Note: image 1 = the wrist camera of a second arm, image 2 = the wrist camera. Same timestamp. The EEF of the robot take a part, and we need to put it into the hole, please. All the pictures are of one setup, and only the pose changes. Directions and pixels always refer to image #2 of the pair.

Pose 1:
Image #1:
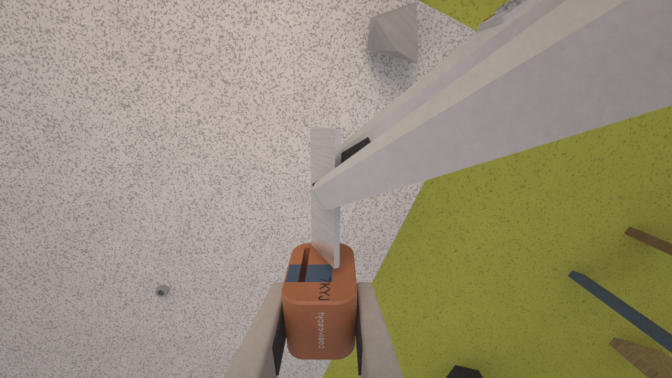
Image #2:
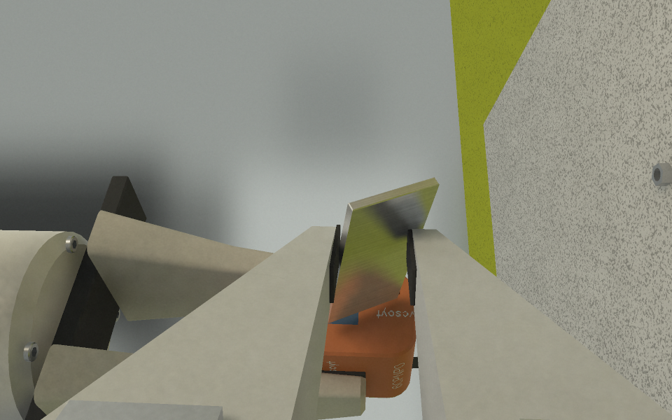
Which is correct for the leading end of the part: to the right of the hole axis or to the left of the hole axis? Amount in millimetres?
0 mm
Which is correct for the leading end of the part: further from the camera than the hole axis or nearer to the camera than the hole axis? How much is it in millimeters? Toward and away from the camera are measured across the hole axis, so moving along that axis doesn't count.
Nearer, 8 mm
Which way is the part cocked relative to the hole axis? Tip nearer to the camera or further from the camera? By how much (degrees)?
Further, 1°
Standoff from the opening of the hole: 4 mm

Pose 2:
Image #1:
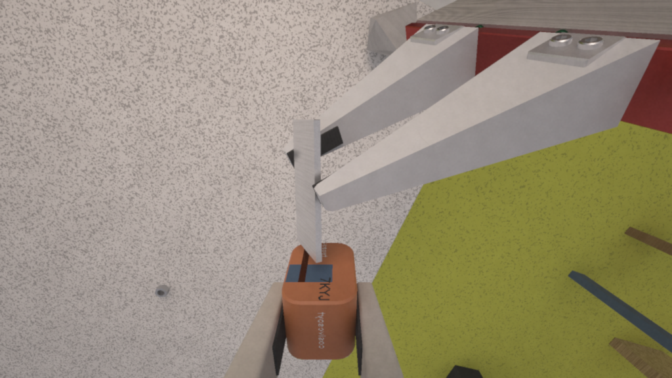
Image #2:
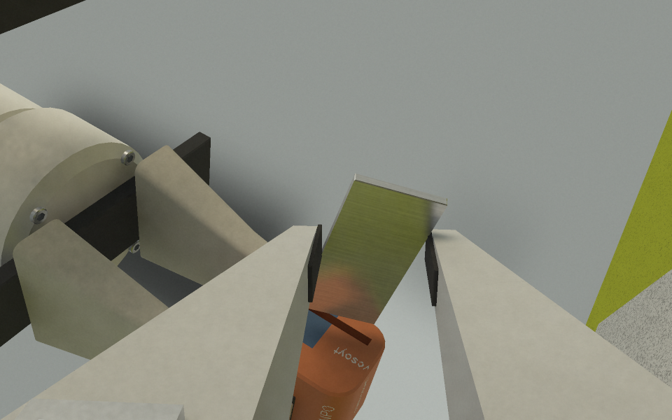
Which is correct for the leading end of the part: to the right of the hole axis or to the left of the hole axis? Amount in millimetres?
Left, 1 mm
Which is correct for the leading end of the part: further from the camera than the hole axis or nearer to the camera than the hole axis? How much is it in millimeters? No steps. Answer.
Nearer, 2 mm
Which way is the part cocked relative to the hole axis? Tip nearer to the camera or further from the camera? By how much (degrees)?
Further, 3°
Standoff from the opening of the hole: 6 mm

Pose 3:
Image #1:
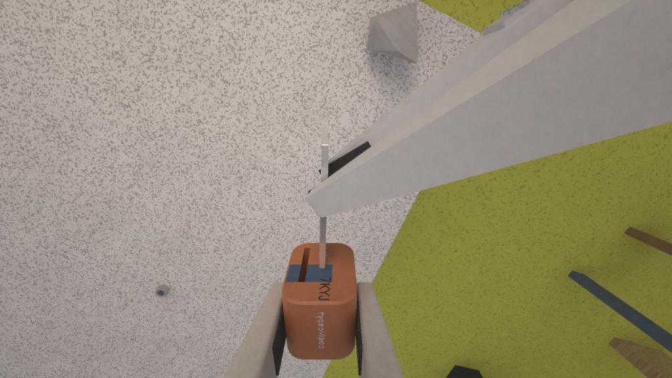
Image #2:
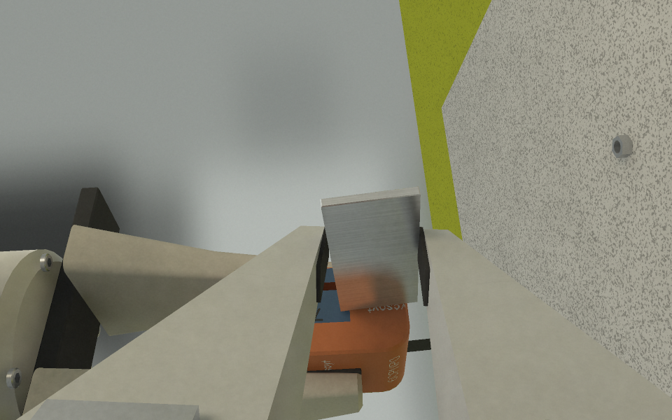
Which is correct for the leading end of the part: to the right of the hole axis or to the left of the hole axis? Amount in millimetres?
Right, 7 mm
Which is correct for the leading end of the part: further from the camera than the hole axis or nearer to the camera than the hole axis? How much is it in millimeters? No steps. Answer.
Nearer, 6 mm
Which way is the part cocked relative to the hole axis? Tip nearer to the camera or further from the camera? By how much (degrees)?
Further, 3°
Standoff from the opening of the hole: 1 mm

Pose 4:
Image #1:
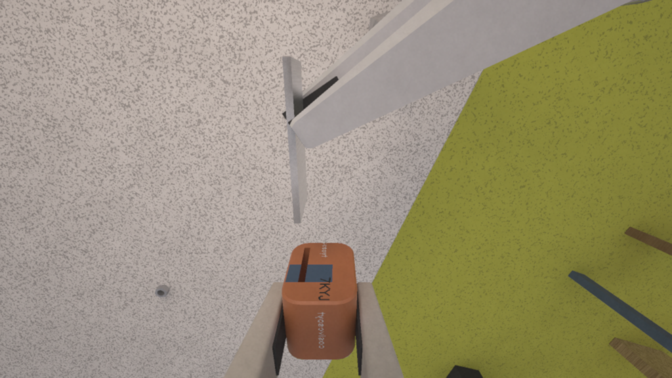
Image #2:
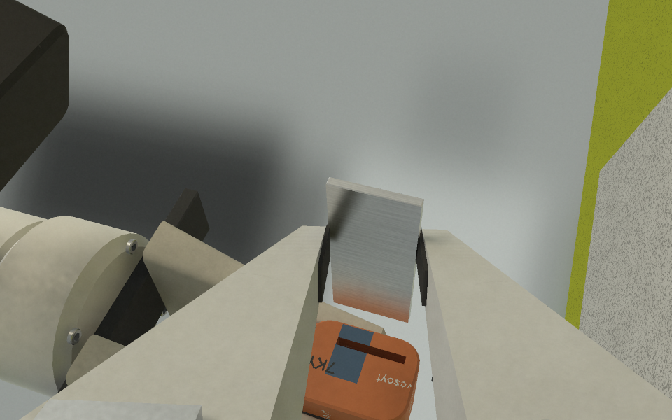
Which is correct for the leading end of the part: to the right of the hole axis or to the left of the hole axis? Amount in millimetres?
0 mm
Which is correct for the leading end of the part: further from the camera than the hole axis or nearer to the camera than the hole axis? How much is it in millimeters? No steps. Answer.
0 mm
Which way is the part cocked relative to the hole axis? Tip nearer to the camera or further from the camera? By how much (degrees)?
0°
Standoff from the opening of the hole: 24 mm

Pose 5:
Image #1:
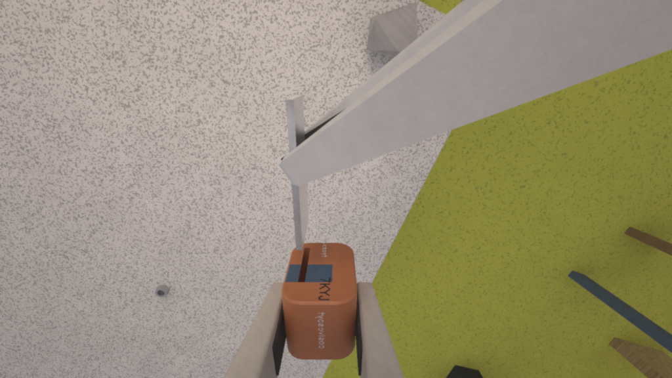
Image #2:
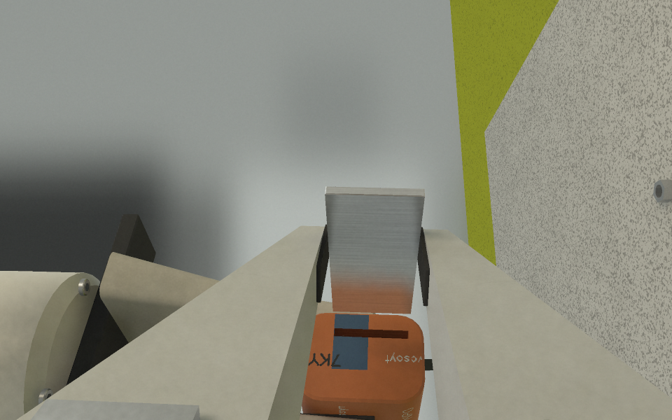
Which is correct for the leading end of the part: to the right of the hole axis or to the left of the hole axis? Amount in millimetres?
0 mm
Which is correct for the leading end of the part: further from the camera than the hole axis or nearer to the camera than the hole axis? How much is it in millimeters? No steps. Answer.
0 mm
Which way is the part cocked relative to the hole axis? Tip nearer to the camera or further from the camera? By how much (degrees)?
0°
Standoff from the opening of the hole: 13 mm
